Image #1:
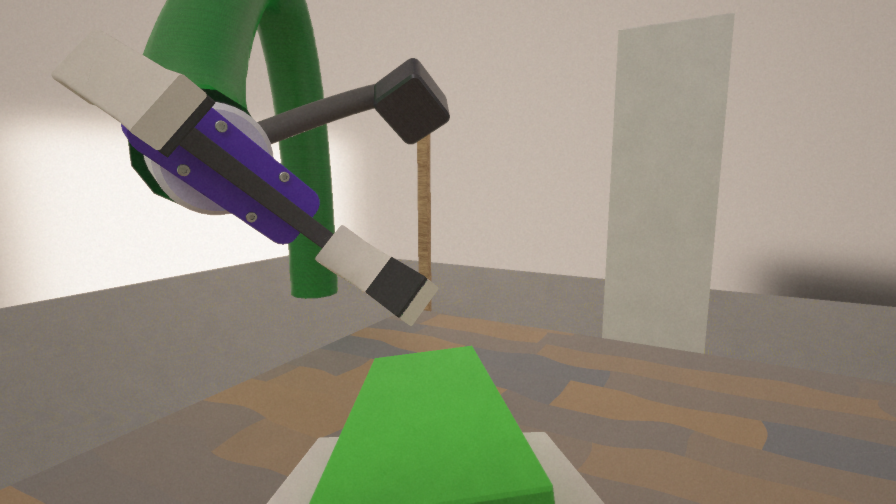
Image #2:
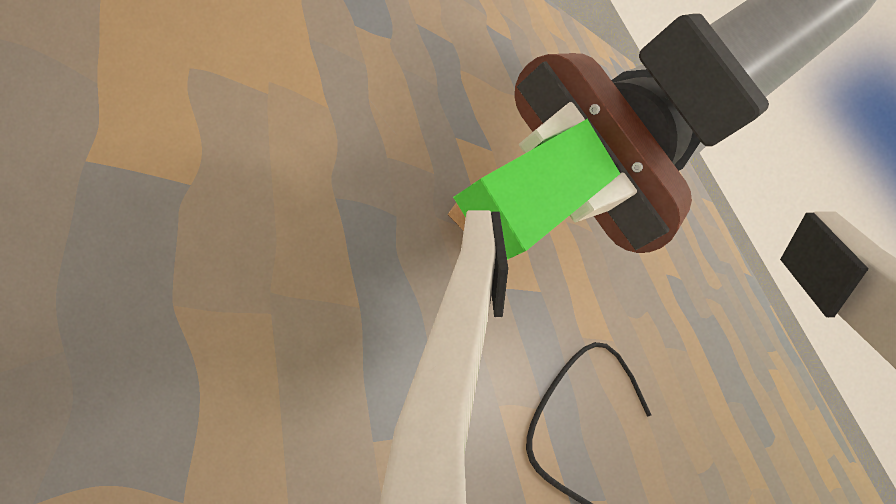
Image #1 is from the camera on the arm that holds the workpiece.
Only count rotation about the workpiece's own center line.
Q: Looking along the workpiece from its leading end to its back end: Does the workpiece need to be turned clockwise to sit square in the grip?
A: no
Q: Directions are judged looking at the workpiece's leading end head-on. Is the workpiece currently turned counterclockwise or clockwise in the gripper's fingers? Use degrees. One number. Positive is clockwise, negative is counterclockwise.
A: 6
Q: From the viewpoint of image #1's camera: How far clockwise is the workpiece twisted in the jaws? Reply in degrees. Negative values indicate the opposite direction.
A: -6
